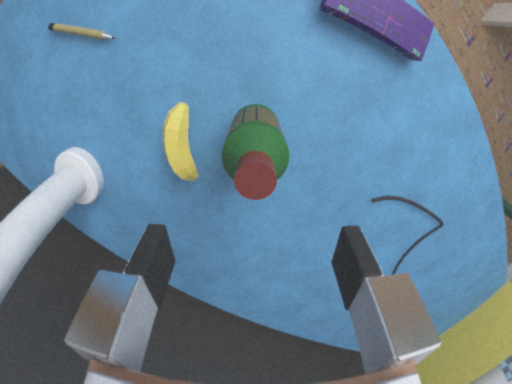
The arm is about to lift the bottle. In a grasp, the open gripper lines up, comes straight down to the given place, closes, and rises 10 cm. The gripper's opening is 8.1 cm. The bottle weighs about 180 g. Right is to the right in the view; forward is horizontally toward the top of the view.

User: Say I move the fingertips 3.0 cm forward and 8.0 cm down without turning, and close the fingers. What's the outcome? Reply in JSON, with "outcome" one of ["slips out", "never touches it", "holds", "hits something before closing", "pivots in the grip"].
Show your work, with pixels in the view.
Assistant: Open fingertips: [197, 134] and [311, 135]
Their height above the table: 11.0 cm
Way in: clear.
The fingers overlap it by 2.5 cm from their tips.
They meet a corner or a slope.
That's too steep for friction to hold.
Answer: {"outcome": "slips out"}
